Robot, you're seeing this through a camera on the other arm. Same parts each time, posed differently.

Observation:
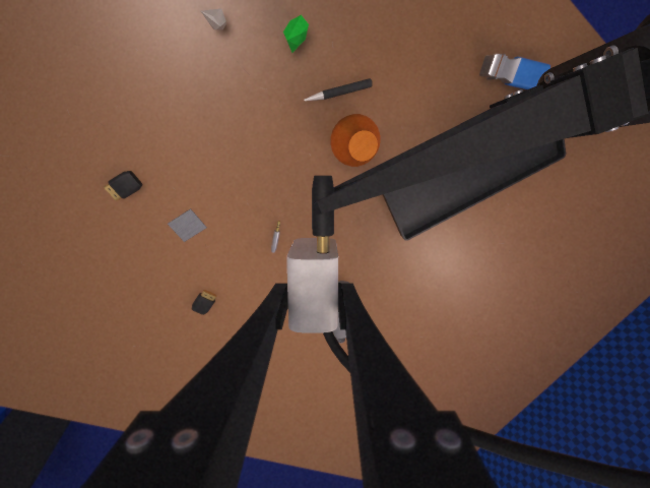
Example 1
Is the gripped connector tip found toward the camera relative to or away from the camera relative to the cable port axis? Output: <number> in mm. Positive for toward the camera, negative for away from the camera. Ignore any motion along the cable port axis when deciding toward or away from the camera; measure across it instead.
0.0
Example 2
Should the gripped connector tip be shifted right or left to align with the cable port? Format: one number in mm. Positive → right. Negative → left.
0.0
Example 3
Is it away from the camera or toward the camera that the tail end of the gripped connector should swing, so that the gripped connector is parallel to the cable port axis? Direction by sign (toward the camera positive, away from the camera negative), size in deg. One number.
0
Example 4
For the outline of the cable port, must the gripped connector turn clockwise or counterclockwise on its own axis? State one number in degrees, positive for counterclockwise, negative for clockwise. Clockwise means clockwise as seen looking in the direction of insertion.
0
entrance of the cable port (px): (323, 248)
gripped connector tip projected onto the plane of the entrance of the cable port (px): (323, 248)
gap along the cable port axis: 0.1 mm

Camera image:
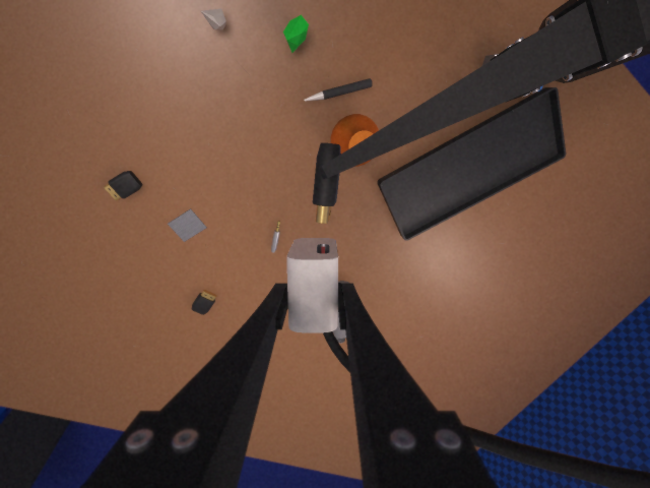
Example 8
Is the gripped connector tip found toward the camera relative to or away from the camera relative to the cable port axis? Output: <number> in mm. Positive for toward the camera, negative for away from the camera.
0.0
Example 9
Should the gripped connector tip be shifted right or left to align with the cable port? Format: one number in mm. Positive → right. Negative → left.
0.0
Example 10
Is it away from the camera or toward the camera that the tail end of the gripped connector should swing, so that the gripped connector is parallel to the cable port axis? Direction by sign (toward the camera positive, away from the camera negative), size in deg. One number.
-1
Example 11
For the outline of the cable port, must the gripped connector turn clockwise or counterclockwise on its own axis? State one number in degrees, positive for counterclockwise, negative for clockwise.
5
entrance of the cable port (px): (323, 248)
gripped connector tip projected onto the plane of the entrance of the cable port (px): (323, 248)
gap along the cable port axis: 13.9 mm

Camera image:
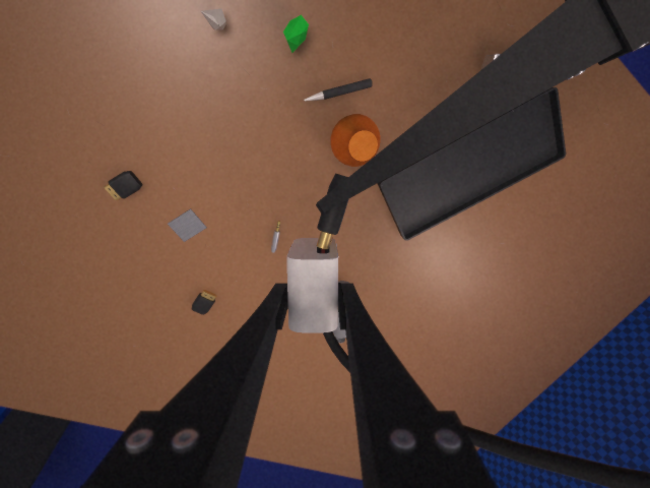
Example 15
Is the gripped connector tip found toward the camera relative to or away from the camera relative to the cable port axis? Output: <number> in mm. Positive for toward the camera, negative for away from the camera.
-2.2
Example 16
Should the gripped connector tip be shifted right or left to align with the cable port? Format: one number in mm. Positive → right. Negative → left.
-0.3
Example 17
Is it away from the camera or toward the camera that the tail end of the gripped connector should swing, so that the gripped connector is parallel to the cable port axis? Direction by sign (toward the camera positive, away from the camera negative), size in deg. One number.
1
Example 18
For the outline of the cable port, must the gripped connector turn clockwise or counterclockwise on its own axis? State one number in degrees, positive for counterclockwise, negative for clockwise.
6
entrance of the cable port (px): (323, 248)
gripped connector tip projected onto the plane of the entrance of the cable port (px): (323, 247)
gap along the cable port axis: 1.2 mm

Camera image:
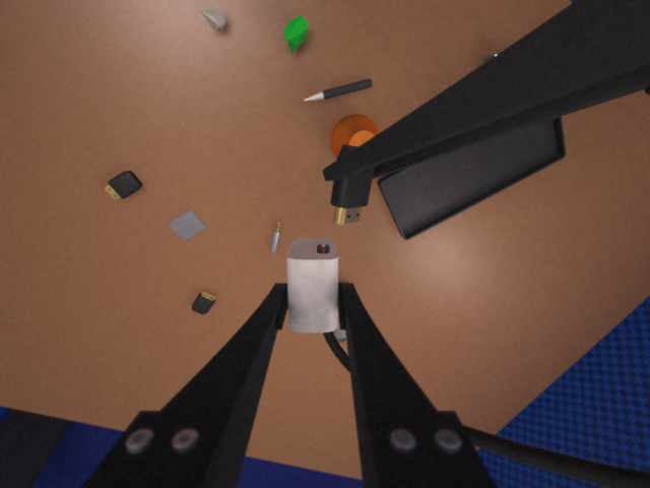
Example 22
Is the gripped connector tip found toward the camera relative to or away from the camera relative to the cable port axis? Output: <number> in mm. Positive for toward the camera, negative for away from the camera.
-0.5
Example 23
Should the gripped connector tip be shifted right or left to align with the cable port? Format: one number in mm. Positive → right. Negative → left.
-11.2
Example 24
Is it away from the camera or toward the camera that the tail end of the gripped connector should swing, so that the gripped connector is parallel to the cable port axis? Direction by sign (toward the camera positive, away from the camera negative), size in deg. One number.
-4
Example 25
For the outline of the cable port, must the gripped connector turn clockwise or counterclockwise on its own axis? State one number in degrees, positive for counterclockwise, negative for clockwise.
36
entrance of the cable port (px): (323, 248)
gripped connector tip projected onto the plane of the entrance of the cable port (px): (346, 248)
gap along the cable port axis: 13.0 mm
